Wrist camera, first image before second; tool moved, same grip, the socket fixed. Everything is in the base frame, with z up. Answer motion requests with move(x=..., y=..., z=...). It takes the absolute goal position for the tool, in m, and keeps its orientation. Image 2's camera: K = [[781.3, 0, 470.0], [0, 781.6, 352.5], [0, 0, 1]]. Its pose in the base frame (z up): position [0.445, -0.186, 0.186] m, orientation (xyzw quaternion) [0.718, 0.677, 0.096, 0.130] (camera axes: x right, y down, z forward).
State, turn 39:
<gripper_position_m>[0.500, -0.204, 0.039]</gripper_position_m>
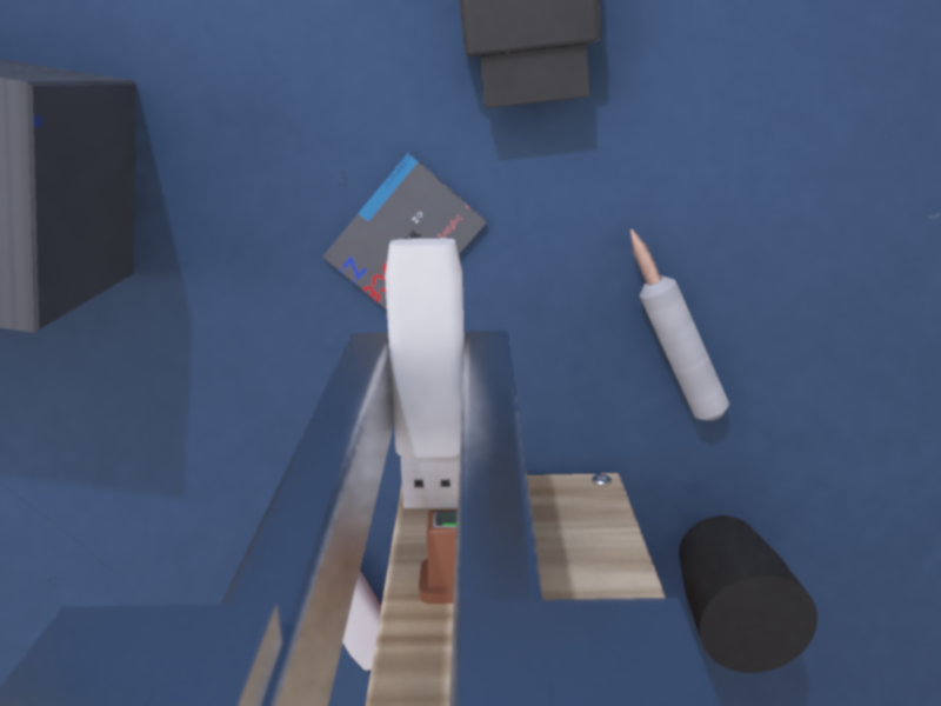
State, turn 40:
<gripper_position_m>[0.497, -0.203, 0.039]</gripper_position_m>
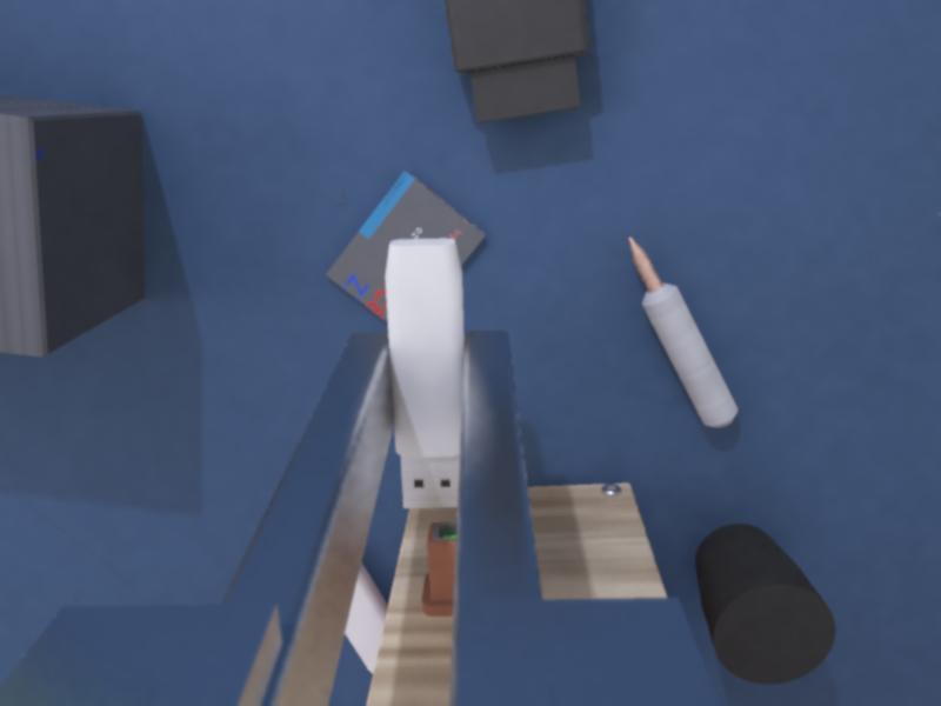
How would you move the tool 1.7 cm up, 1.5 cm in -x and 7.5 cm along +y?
move(x=0.482, y=-0.128, z=0.056)

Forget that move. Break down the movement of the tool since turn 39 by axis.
[-0.003, 0.001, 0.000]
